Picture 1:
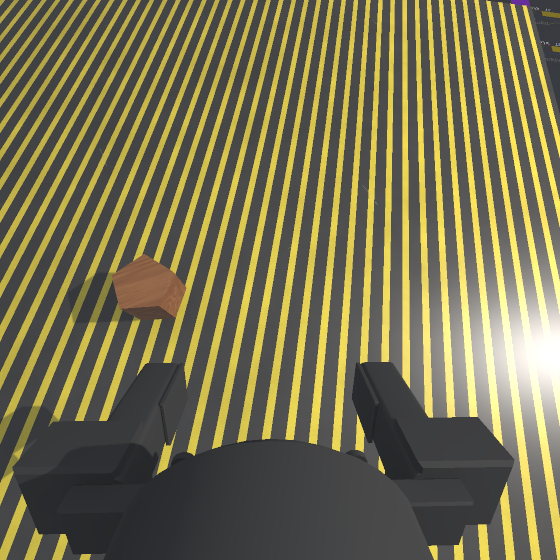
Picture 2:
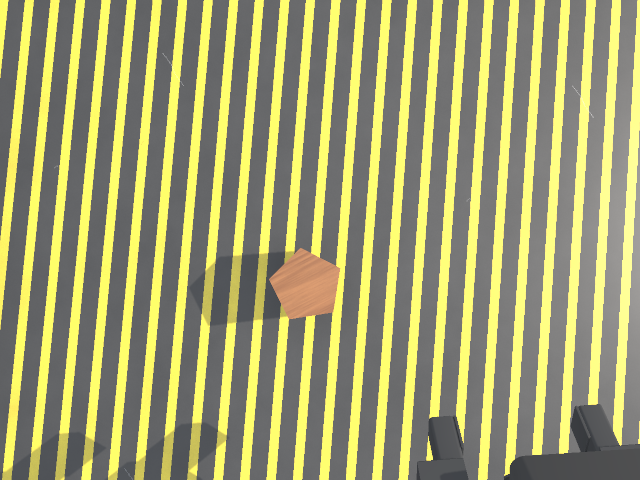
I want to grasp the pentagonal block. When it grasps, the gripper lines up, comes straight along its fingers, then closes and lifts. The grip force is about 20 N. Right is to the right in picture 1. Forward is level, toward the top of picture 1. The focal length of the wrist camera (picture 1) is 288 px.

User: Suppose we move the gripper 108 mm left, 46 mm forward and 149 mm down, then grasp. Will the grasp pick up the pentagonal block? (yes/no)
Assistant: no
